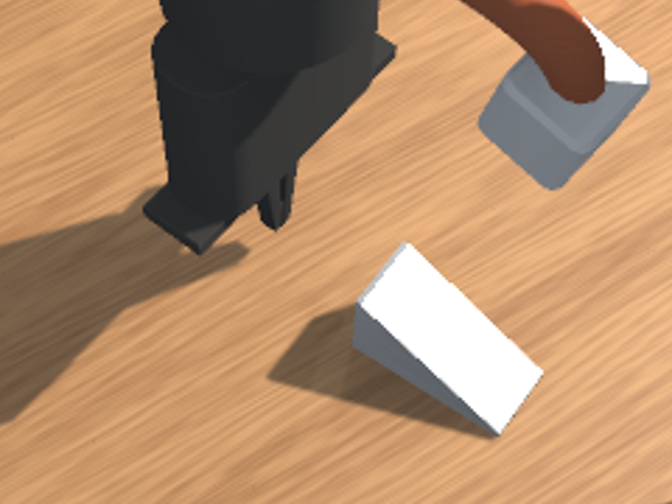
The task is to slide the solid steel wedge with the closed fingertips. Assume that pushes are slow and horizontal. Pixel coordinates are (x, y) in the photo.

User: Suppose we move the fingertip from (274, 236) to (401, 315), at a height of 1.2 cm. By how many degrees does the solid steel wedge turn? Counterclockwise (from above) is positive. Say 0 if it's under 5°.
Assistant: 0
